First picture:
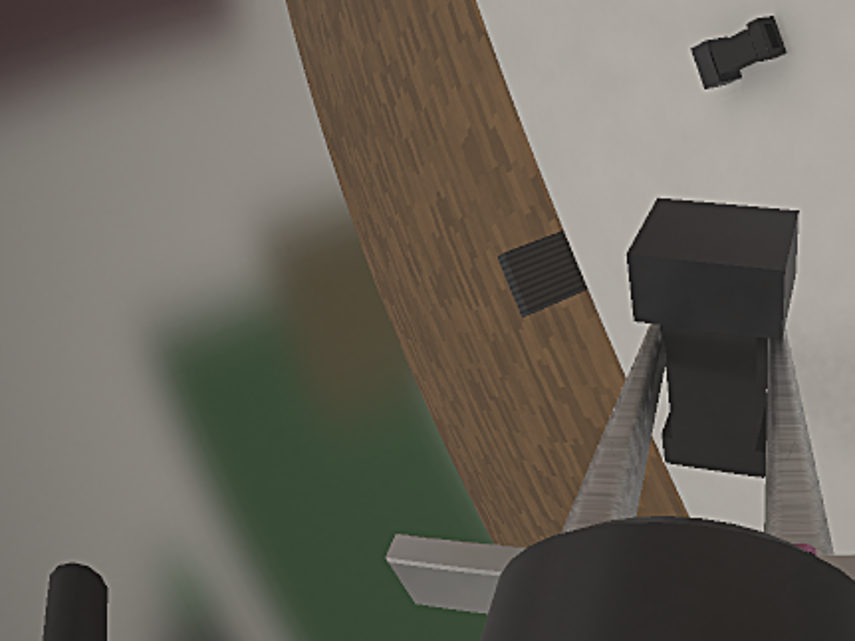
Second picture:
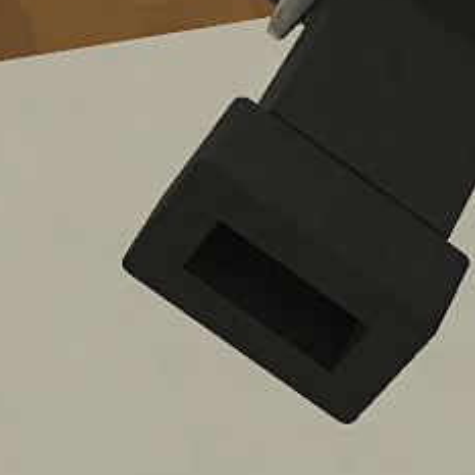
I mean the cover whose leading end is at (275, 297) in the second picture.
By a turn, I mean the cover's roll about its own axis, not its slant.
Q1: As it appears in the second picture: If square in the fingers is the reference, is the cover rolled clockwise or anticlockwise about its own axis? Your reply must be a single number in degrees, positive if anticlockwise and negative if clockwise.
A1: 8.4

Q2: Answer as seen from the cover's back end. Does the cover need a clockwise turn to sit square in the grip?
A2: no

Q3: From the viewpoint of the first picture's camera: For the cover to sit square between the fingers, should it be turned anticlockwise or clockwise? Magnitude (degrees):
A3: anticlockwise, 8.4°

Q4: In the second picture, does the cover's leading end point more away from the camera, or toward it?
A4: toward

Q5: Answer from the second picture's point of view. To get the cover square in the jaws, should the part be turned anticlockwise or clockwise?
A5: clockwise
